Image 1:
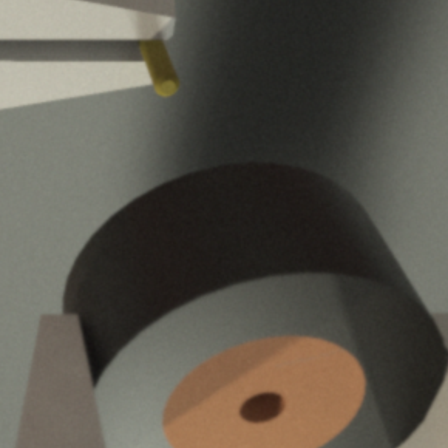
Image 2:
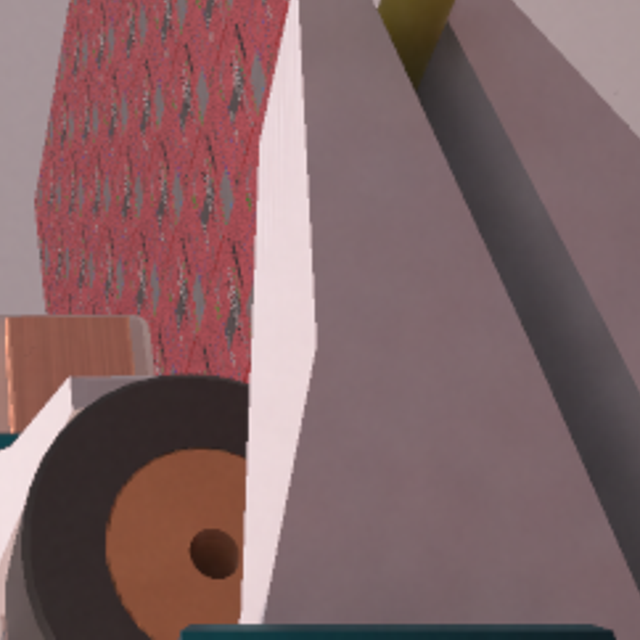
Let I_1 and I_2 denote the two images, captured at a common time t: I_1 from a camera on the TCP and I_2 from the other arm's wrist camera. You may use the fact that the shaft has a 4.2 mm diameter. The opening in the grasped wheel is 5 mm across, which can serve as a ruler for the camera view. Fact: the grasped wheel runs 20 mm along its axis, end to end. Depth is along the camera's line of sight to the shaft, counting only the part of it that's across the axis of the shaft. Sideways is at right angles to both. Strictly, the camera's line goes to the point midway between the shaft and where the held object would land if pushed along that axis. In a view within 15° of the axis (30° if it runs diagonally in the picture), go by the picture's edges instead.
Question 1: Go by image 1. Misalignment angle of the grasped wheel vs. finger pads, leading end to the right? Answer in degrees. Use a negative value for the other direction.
-2.7
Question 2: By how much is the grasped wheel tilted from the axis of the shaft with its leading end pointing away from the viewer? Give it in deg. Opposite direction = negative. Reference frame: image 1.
-2.3
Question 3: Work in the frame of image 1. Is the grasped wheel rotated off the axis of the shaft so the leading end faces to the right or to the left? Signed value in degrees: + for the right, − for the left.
-1.3
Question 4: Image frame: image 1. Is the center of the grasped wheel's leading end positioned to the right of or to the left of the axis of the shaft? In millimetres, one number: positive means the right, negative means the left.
-3.4
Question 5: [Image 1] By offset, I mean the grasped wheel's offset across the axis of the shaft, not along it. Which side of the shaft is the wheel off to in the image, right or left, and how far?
Left, 3.4 mm
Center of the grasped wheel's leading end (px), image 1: [216, 289]
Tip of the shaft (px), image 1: [168, 87]
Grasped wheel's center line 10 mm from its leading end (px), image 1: [238, 345]
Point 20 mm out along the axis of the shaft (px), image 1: [193, 151]
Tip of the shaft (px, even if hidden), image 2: [313, 261]
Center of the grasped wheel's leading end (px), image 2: [214, 553]
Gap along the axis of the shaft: 51.8 mm
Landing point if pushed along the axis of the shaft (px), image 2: [319, 304]
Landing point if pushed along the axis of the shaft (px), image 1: [145, 88]
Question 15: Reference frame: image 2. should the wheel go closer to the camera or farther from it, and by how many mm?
farther from the camera, 3.3 mm
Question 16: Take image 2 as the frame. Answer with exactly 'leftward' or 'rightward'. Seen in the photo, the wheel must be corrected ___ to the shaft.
leftward
